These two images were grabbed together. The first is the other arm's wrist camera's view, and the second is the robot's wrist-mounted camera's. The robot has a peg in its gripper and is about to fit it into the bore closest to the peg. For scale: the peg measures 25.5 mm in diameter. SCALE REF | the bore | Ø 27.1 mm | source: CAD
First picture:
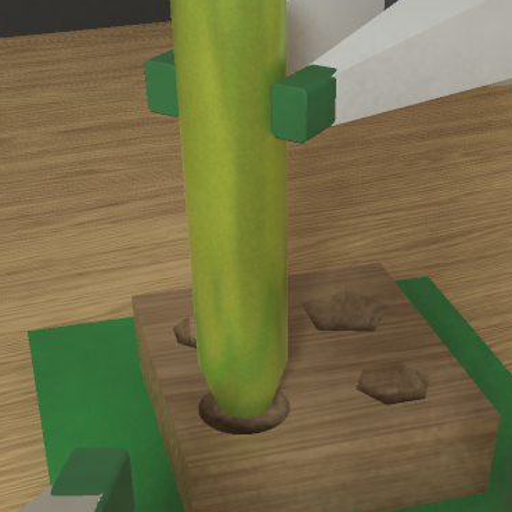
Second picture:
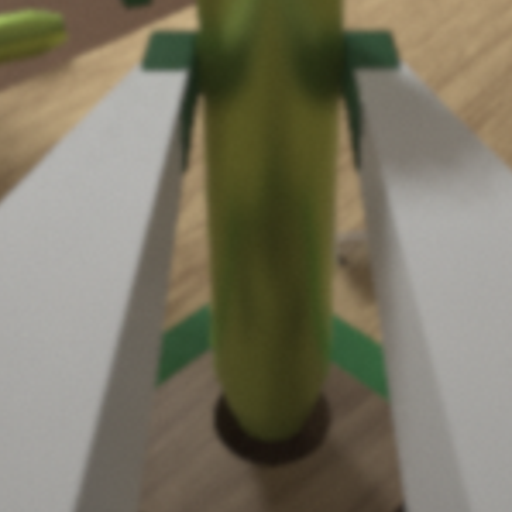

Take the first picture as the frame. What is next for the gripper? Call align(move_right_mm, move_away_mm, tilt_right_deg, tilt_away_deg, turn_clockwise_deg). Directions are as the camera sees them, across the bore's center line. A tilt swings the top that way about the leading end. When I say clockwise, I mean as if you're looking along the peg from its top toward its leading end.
align(-0.2, -0.3, 0, 0, 0)
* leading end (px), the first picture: (244, 402)
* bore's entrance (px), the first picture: (244, 407)
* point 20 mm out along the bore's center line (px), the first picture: (241, 348)
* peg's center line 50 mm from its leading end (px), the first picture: (238, 242)
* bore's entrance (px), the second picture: (271, 414)
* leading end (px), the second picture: (271, 410)
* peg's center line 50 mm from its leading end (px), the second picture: (271, 232)
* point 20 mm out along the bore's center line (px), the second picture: (271, 349)
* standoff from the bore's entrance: 2 mm
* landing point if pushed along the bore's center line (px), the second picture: (271, 415)
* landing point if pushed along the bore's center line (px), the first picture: (244, 406)
